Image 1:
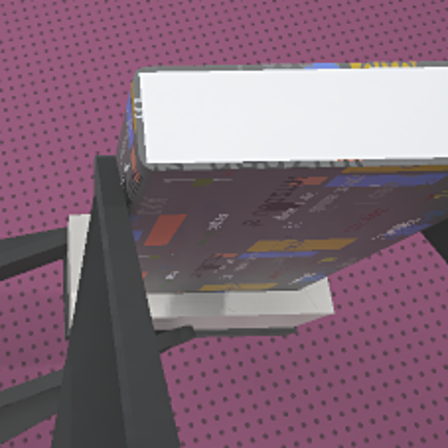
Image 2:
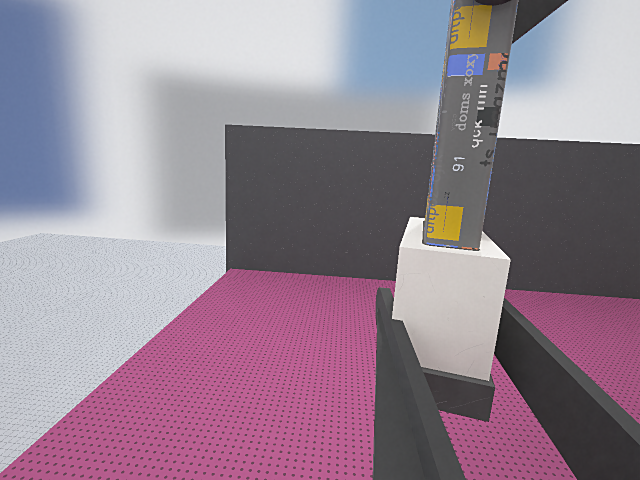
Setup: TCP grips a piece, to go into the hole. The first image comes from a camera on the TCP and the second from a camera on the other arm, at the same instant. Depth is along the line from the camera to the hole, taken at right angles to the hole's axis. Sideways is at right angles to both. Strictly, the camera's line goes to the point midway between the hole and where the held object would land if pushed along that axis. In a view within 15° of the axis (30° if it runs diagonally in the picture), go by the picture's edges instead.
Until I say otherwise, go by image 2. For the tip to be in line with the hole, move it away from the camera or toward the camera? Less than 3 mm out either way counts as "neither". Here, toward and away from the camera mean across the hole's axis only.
neither
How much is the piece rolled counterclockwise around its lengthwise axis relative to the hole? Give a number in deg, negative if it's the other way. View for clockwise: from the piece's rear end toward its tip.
0
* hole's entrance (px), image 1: [197, 262]
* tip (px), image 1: [198, 263]
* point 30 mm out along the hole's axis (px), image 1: [221, 238]
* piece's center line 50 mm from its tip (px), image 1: [243, 217]
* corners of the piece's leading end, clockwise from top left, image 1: [93, 237], [297, 233], [307, 289], [96, 294]
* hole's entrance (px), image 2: [445, 232]
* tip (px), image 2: [446, 231]
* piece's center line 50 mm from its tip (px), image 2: [465, 87]
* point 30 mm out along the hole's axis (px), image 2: [456, 148]
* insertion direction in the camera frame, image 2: [-0.06, 0.98, 0.21]
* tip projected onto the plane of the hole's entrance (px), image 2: [446, 231]
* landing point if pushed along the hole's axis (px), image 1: [198, 263]
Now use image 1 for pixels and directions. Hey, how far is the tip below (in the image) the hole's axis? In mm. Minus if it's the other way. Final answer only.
0.2
